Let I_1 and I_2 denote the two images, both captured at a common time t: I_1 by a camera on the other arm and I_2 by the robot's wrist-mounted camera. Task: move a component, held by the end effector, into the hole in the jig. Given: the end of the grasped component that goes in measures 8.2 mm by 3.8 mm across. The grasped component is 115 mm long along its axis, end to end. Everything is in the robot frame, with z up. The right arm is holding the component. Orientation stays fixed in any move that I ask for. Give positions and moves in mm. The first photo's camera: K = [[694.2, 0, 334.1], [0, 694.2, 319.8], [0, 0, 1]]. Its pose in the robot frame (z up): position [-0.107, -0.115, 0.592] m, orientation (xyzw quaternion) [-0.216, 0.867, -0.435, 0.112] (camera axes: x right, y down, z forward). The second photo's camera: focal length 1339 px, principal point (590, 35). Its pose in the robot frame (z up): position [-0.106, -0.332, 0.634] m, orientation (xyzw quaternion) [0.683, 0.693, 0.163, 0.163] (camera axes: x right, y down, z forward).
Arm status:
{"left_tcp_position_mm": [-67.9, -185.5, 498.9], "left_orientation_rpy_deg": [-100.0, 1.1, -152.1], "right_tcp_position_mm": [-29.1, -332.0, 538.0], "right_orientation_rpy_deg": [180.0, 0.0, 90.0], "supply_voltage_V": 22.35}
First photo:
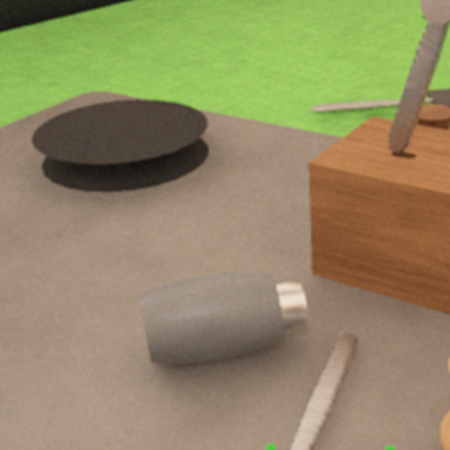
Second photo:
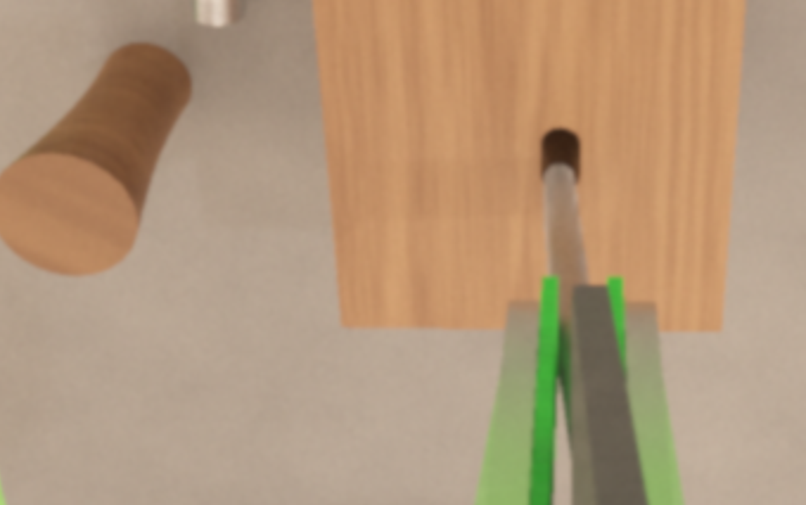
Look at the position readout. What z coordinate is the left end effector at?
498.9
